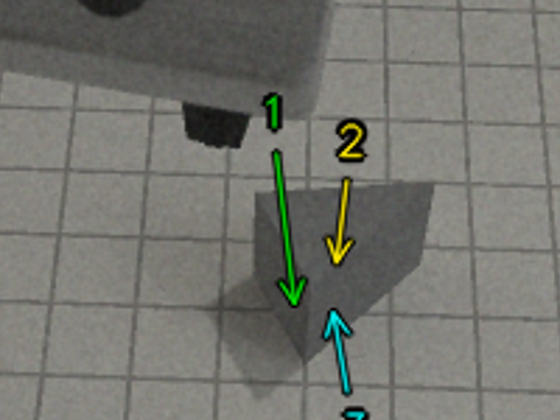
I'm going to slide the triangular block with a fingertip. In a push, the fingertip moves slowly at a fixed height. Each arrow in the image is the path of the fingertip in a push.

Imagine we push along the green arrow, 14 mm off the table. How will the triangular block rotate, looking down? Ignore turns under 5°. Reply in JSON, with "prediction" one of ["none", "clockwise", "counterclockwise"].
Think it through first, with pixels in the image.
The push goes from [276, 153] to [294, 303].
In the image, it goes mostly down.
The center of mass is at [330, 261]. Projected to the push's height, it's at [328, 276].
The push's line passes left of the center of mass.
Pushing down, left of the center of mass, turns it counterclockwise.
Answer: {"prediction": "counterclockwise"}
